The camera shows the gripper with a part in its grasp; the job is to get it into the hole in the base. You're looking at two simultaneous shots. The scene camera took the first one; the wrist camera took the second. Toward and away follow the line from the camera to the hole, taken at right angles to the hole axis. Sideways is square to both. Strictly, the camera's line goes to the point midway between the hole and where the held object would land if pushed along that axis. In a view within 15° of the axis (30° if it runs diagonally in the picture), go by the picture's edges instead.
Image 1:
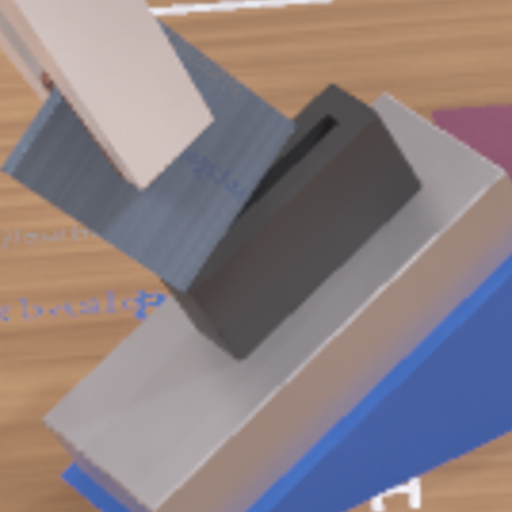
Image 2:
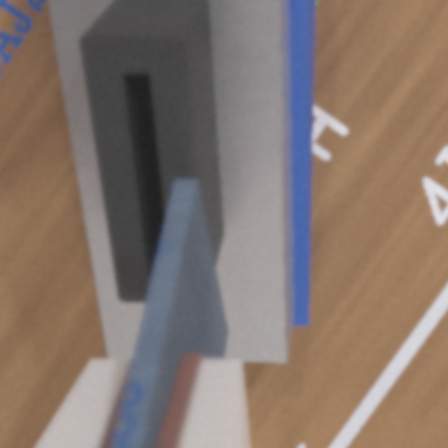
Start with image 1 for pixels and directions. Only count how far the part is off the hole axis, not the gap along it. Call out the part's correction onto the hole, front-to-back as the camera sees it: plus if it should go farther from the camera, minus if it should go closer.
+7.7 mm
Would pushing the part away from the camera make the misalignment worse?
No
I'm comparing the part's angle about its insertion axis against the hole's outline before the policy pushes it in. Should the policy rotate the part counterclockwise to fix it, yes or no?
No.
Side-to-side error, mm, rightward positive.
-3.9 mm
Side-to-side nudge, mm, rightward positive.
3.9 mm
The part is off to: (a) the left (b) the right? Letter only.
a
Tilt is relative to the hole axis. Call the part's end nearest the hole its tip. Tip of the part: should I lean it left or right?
Left.
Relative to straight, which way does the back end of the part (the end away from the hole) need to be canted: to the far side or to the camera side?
Far side
